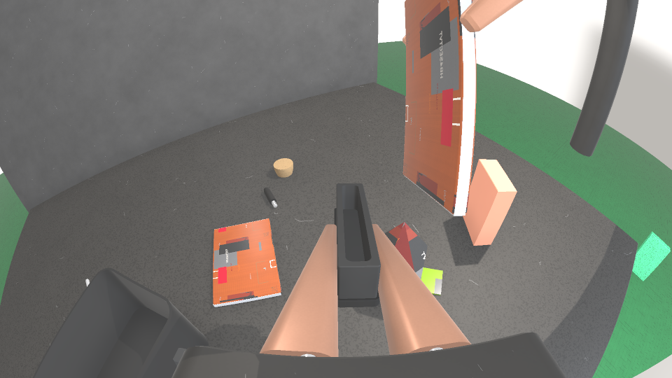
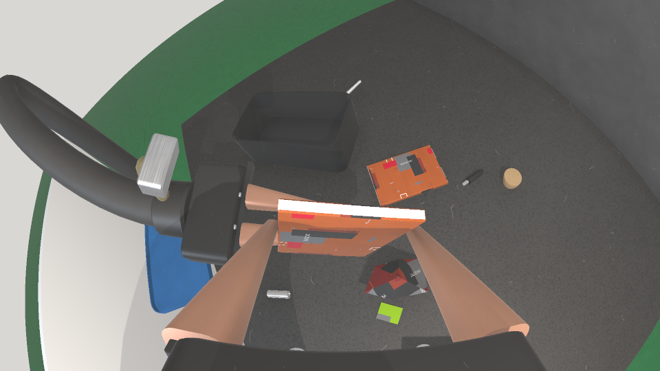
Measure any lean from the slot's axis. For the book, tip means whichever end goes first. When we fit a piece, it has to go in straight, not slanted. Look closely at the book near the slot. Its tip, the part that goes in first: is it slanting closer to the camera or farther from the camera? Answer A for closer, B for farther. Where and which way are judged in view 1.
A
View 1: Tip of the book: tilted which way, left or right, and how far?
2° to the right
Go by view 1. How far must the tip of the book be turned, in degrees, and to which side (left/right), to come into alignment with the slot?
2 degrees, left
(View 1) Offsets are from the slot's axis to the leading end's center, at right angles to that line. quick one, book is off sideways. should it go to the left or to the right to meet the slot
to the left
